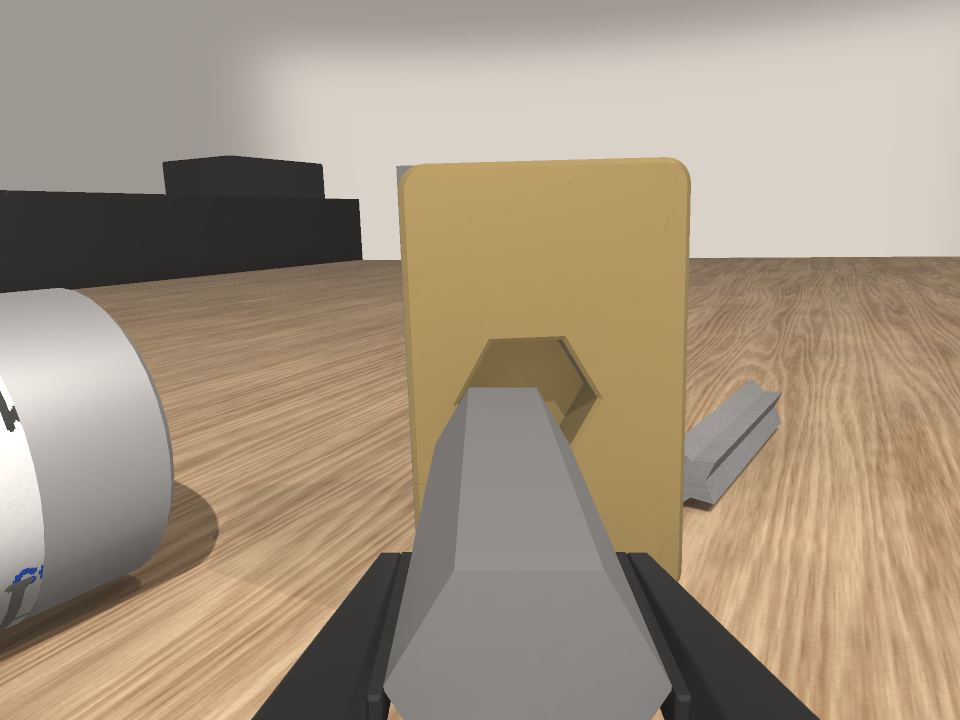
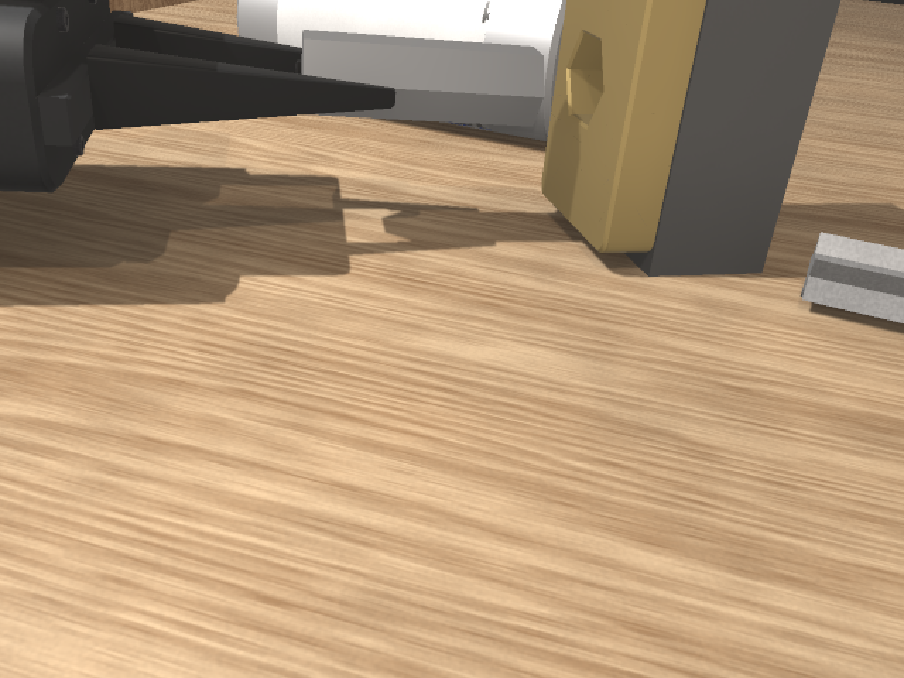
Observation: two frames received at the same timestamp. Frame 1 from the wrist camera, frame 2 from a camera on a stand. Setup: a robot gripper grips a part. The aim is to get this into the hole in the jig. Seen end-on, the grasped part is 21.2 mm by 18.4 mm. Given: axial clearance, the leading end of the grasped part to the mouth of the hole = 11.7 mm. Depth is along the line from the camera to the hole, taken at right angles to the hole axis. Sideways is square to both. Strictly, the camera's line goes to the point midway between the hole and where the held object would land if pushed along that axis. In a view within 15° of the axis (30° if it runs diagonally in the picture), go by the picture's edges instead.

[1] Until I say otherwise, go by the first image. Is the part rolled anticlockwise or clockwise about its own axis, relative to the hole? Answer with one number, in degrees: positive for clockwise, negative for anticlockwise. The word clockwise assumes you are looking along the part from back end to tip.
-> 2
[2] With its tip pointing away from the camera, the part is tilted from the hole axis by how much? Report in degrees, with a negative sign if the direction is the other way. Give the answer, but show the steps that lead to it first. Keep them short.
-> Tip at (502, 443)
50 mm back along its center line: (519, 612)
If it were straight, that would be at (553, 621)
The difference has a component of 19.1 px nearer to the camera
At about 10.37 px/mm, that's 19.1 / 10.37 = 1.8 mm
Its back end leans asin(1.8 / 50) = 2° that way, so its tip points further from the camera
Answer: 2
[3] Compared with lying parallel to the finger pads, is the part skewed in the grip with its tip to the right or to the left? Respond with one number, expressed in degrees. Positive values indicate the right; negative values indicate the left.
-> 0
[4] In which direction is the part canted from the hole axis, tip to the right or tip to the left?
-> Right
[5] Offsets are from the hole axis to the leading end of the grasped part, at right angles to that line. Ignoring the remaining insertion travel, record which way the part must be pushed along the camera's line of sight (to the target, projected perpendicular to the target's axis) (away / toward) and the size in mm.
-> Toward, 1.4 mm
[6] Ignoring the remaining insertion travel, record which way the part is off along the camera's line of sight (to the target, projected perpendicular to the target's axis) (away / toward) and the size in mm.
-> Away, 1.4 mm
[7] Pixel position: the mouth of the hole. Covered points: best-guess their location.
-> (528, 402)
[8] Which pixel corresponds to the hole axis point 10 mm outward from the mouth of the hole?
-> (536, 417)
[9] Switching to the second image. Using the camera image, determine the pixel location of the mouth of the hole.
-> (584, 79)
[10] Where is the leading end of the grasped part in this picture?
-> (532, 86)
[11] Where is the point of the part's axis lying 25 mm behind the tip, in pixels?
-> (440, 80)
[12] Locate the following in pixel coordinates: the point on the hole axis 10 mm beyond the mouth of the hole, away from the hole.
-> (548, 78)
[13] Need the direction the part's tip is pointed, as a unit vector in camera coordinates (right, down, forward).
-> [0.98, 0.00, 0.21]
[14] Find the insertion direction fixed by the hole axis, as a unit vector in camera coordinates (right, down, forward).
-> [0.97, -0.05, 0.25]
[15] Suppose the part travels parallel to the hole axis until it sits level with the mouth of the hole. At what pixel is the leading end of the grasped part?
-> (574, 87)
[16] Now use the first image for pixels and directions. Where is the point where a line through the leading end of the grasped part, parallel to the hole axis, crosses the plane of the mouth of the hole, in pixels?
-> (496, 423)
